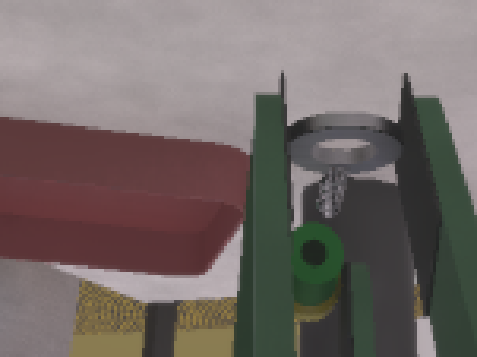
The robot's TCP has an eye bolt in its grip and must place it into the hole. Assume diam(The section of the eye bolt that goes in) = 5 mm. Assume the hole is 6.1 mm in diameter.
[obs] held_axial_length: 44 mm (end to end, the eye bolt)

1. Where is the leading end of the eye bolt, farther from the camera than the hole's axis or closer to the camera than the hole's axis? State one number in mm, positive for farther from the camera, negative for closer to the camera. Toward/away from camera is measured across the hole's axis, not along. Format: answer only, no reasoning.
3.5
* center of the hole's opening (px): (314, 252)
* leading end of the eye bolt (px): (328, 206)
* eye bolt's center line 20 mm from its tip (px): (336, 171)
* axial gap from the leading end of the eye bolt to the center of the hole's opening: 21.5 mm
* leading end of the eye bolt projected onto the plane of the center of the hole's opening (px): (320, 239)
